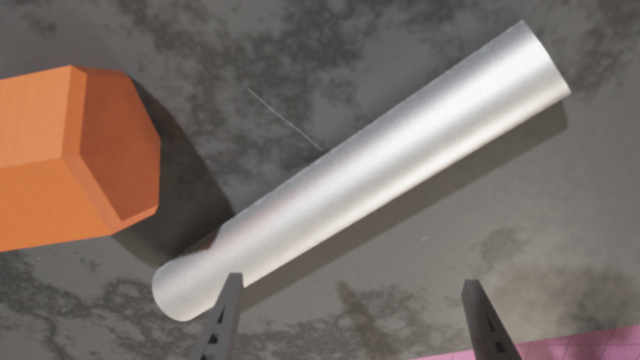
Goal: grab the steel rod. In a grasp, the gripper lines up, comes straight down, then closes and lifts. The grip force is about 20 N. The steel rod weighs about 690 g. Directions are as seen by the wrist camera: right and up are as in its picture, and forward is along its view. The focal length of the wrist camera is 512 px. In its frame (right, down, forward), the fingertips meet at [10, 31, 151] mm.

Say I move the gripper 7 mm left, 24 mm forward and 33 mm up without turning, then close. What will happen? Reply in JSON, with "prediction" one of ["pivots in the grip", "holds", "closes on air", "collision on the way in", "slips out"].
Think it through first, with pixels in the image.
Open fingertips: [233, 171] and [423, 177]
Their height above the table: 17 mm
Way in: a finger hits the steel rod at [427, 177].
Answer: {"prediction": "collision on the way in"}

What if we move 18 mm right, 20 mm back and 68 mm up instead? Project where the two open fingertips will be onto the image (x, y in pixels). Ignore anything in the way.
[301, 31] and [554, 38]

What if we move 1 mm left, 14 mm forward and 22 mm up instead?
[246, 203] and [448, 209]
